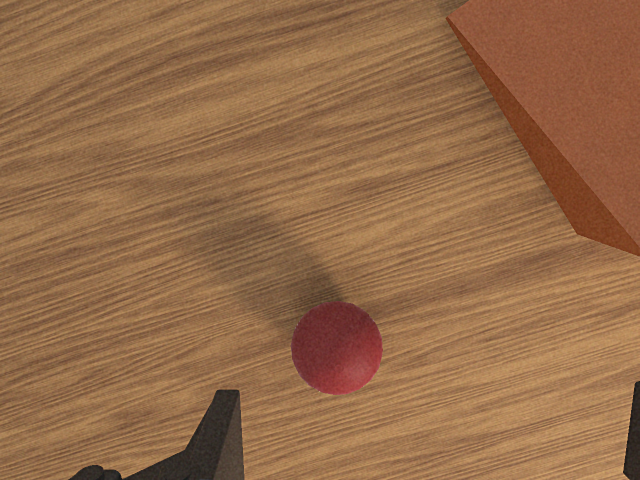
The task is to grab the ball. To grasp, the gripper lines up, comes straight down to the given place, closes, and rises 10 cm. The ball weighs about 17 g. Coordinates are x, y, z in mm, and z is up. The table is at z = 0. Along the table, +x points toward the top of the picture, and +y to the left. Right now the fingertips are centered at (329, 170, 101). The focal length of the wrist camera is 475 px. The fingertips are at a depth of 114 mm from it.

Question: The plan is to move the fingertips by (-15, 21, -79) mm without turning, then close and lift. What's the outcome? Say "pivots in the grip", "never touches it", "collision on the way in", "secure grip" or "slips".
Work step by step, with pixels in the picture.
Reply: Open fingertips: (221, 350) and (447, 346)
Their height above the table: 22 mm
Way in: clear.
The fingers overlap it by 16 mm from their tips.
Width at the pads: 36 mm
Once gripped, the pads press on it about 10° from head-on.
Weight: about 17 g
Center of mass: (336, 347), 1 mm horizontally from the middle of where it's gripped
The pads can hold that.
Answer: secure grip
